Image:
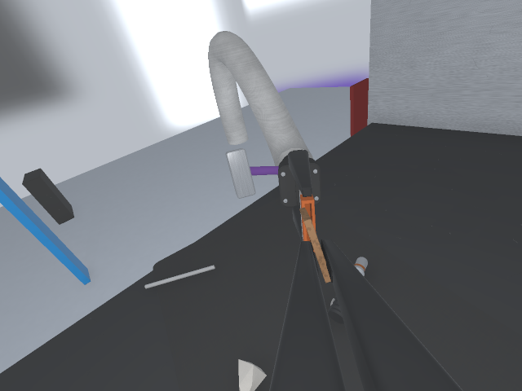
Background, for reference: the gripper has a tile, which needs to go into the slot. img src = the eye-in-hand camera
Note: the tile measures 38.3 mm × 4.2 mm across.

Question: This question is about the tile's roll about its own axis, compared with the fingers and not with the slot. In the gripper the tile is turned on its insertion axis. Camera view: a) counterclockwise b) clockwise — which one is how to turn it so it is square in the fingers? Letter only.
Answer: b
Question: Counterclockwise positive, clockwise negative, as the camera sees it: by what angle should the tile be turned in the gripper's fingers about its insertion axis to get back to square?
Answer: -15°
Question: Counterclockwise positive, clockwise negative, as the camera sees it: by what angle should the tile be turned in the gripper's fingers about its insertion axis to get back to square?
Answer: -15°
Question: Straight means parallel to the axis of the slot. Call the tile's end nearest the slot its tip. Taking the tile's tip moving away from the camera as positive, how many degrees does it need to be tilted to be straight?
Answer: -11°
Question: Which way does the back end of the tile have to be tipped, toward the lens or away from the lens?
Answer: Away from the lens
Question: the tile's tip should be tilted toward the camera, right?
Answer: yes
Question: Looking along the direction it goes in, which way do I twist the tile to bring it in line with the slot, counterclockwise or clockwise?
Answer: Twist it 15° clockwise.
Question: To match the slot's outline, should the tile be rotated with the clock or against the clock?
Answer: with
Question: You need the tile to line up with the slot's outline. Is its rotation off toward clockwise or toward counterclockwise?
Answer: It's off toward counterclockwise.
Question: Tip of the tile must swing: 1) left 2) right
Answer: 2
